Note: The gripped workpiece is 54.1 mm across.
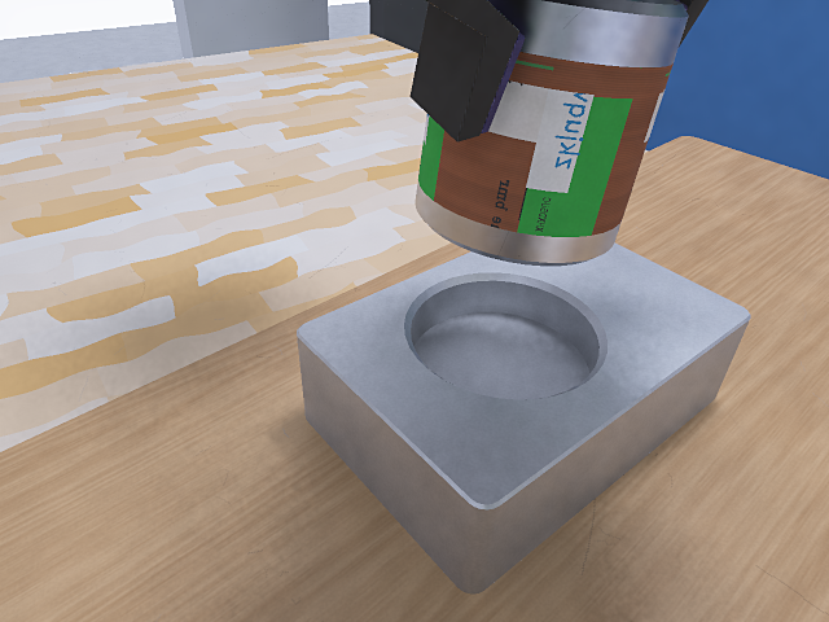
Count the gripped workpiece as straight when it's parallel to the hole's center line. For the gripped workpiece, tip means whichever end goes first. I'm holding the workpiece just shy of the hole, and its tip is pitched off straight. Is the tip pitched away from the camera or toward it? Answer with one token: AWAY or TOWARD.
TOWARD
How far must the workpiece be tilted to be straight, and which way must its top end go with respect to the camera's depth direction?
6 degrees, top end toward the camera
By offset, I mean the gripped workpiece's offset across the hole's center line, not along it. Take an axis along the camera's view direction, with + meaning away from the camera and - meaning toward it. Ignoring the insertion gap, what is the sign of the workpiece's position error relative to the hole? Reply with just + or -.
+
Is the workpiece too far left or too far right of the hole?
left
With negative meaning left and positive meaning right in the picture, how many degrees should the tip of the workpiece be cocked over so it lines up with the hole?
5°
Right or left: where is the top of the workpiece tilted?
right
